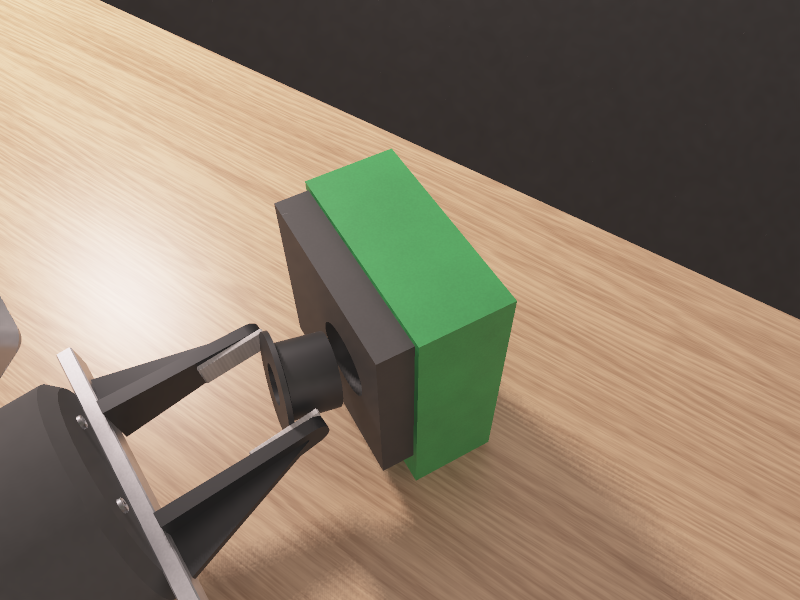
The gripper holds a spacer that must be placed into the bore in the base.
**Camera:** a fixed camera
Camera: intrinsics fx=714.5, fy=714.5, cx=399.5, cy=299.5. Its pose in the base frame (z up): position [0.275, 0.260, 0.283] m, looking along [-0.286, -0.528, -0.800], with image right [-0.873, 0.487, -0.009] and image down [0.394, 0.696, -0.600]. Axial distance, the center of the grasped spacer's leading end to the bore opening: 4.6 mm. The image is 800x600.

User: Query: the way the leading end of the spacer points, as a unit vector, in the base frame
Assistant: [-0.99, 0.12, -0.11]
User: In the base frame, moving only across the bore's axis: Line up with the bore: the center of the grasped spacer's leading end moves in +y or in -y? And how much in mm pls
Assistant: +y, 3 mm
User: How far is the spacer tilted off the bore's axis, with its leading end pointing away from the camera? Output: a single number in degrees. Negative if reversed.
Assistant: +2.0
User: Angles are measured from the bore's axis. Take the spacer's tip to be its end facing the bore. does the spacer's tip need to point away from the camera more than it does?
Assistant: no
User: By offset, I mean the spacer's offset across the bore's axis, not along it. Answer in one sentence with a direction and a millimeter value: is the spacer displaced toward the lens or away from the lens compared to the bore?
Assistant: It is displaced 8 mm away from the lens.
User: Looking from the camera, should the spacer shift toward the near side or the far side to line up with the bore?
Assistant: Near side
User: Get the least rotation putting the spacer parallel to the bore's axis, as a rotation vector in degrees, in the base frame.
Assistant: [0, 7, 7]
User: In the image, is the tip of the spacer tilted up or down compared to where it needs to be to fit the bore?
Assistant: down
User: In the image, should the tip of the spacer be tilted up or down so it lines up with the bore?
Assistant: up
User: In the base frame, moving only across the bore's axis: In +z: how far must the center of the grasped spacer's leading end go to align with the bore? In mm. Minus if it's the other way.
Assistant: +7
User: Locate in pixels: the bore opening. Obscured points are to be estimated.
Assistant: (343, 358)
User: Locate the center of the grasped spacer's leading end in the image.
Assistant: (330, 368)
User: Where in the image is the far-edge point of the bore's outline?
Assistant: (336, 362)
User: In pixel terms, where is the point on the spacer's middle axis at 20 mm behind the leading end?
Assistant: (277, 383)
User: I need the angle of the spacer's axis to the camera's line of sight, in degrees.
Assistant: 78.9°
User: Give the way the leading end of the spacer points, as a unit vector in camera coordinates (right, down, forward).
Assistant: [0.92, -0.23, 0.31]
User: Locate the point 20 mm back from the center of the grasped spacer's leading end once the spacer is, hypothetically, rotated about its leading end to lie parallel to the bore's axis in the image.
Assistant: (280, 392)
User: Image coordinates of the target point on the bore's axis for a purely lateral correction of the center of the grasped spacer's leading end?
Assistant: (332, 364)
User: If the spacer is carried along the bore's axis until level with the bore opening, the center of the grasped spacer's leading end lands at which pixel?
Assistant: (341, 363)
